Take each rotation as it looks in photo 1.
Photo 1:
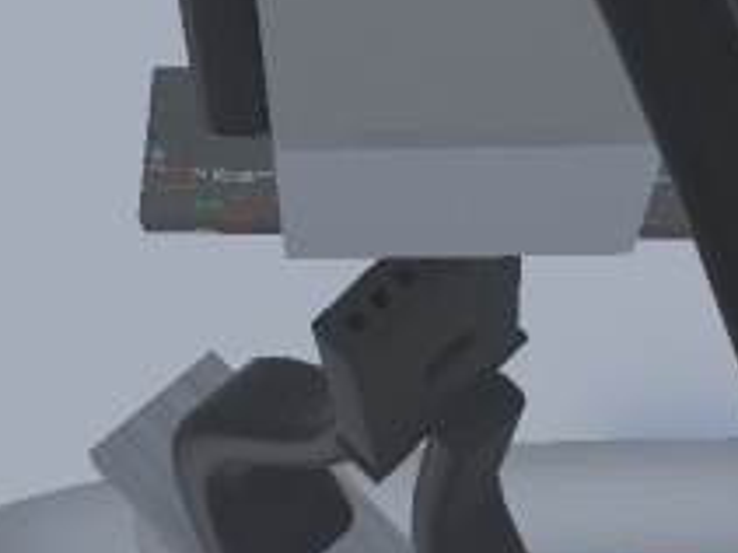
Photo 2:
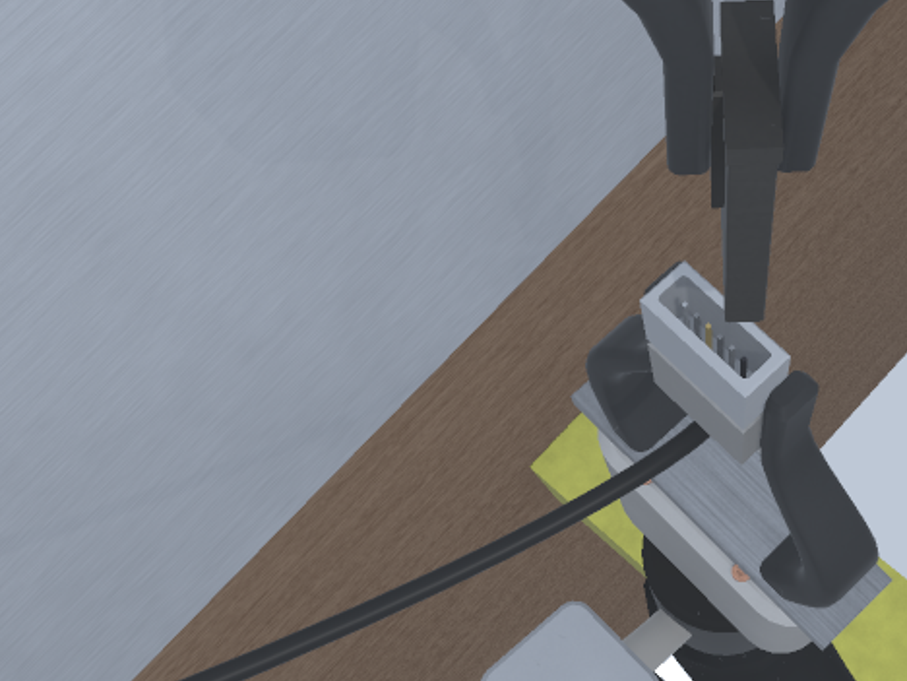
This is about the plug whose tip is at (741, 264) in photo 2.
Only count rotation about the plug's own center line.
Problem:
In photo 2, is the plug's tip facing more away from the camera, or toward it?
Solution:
Away
